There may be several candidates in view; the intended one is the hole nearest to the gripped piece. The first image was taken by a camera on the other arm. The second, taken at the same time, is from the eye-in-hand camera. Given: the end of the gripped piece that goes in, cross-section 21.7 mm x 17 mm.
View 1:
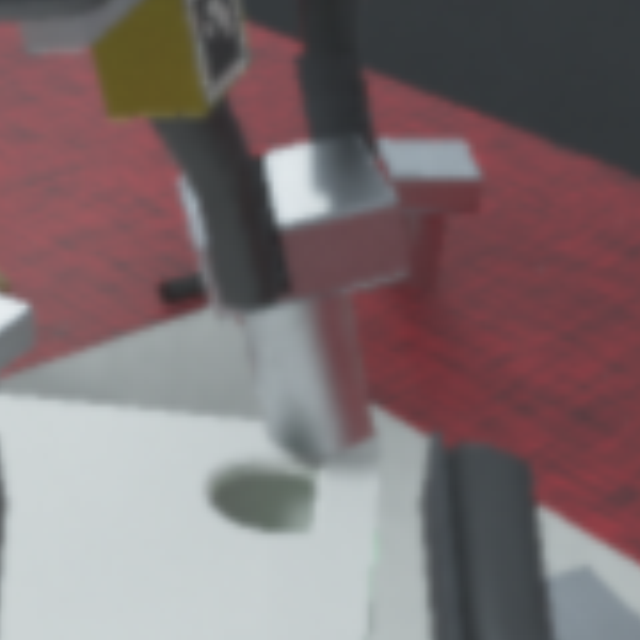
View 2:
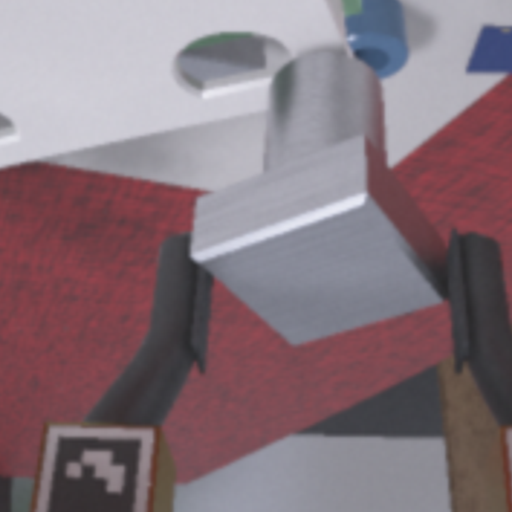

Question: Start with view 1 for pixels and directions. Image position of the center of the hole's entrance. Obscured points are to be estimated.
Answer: [277, 491]
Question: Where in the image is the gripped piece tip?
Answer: [329, 419]
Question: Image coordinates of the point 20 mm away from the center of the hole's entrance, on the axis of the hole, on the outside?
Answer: [286, 384]
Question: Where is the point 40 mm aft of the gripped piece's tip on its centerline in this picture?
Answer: [285, 199]
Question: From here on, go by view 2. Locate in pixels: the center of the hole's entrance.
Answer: [235, 69]
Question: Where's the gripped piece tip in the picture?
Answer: [325, 96]
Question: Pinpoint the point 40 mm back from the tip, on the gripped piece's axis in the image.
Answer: [324, 270]
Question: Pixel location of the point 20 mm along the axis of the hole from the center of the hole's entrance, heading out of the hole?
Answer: [236, 162]
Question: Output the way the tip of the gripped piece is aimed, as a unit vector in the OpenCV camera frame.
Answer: [0.00, -0.80, 0.60]
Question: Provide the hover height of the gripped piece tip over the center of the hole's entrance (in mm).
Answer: 5 mm
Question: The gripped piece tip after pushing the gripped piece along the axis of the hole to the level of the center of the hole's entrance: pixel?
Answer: [324, 72]
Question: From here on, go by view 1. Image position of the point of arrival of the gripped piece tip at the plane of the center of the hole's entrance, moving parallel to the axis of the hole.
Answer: [326, 446]
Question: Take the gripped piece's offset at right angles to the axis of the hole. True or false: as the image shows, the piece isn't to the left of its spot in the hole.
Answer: True
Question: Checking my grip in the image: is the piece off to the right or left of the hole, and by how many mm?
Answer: Right, 7 mm
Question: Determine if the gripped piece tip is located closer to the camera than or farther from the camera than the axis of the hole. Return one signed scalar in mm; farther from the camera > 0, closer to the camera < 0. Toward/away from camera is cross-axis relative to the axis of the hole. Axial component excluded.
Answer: 15
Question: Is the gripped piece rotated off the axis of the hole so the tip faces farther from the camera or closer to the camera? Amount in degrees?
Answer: Closer, 1°
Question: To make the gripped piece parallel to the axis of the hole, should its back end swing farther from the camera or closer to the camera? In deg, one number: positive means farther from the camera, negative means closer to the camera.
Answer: -1
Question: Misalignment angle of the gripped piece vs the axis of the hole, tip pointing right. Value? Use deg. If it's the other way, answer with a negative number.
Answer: 15
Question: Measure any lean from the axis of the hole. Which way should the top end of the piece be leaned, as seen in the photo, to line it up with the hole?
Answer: Right
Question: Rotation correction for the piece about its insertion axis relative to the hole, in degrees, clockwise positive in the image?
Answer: +14
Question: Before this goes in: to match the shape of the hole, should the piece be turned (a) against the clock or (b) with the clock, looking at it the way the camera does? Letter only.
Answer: b
